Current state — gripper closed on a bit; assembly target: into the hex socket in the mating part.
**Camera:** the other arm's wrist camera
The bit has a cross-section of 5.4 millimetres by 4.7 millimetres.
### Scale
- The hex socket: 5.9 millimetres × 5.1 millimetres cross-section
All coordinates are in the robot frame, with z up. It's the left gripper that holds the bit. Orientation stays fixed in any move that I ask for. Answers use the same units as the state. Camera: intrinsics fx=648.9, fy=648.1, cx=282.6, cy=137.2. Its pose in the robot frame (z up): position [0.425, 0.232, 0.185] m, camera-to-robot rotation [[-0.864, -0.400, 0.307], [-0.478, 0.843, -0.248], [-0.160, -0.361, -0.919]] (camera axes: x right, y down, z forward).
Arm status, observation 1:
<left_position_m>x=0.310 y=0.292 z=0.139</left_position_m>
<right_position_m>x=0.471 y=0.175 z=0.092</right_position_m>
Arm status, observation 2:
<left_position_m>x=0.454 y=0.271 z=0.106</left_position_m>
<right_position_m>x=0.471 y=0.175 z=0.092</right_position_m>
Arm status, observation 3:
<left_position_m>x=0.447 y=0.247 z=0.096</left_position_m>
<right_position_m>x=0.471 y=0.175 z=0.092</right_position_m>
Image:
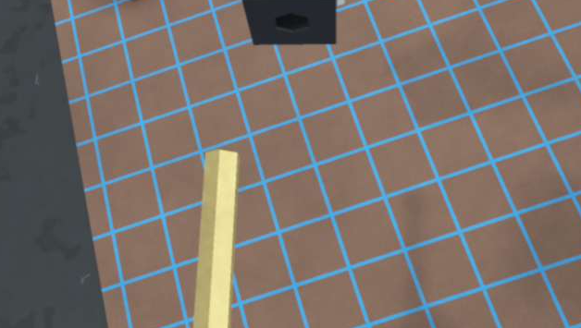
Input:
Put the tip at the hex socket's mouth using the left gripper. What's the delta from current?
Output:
x=0.001 y=-0.024 z=0.000
